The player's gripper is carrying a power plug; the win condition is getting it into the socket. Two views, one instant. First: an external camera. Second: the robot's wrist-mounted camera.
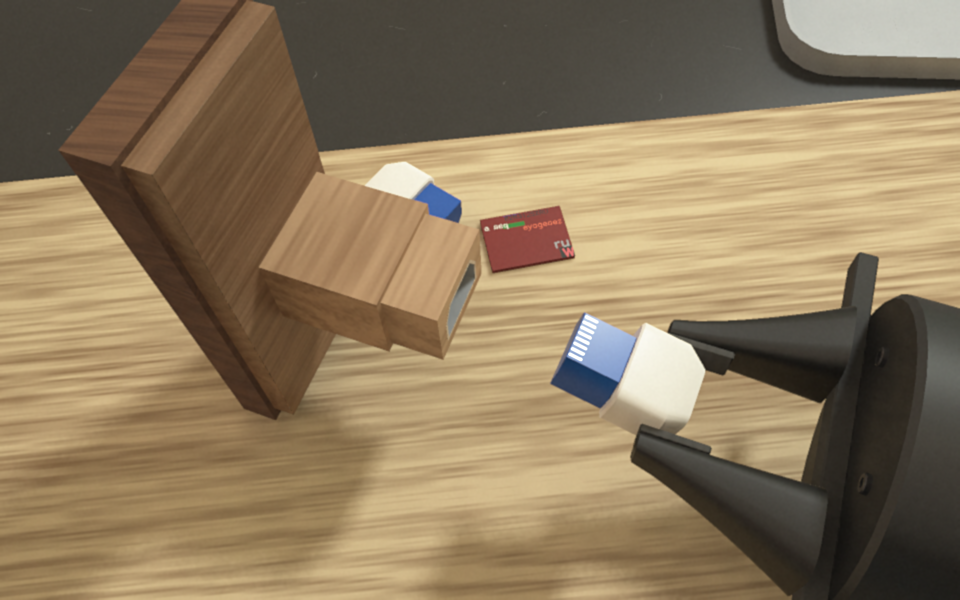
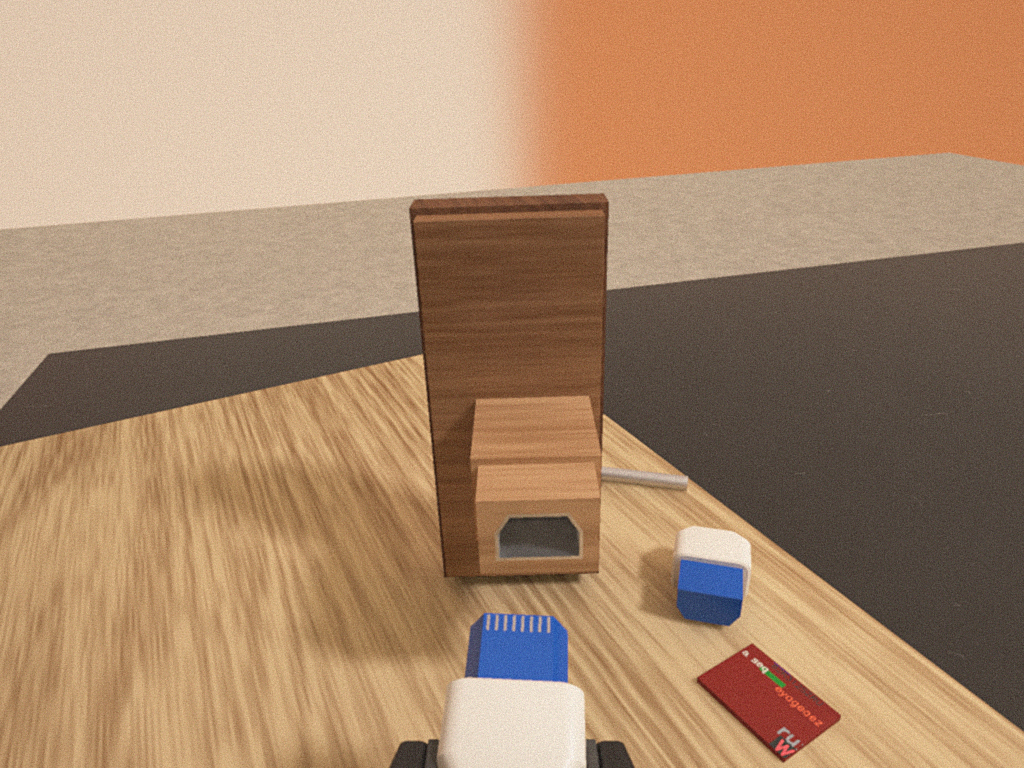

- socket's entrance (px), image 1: [461, 295]
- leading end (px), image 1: [569, 343]
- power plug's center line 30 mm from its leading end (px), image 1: [671, 394]
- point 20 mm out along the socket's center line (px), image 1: [529, 316]
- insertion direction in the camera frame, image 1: [-0.93, -0.29, 0.20]
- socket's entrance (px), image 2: [538, 537]
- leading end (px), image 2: [518, 631]
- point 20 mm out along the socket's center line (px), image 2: [541, 593]
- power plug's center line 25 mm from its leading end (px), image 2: [512, 754]
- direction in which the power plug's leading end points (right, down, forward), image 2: [0.06, -0.62, 0.78]
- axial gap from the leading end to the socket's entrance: 0.0330 m
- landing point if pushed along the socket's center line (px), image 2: [517, 531]
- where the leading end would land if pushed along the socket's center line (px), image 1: [453, 307]
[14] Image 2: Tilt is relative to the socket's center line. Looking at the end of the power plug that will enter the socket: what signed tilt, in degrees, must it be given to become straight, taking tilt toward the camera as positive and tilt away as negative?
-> -12°
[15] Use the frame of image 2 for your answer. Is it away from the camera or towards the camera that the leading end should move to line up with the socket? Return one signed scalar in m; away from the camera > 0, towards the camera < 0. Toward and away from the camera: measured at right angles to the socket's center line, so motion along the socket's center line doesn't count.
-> 0.0019
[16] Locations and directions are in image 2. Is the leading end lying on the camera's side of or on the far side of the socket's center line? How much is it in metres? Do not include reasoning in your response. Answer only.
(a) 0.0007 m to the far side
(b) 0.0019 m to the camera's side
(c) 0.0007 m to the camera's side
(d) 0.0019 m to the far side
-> b
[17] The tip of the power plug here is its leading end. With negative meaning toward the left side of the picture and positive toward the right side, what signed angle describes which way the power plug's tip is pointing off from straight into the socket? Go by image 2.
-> +4°
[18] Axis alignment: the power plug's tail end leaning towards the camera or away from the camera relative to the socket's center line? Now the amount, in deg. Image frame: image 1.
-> away, 9 deg
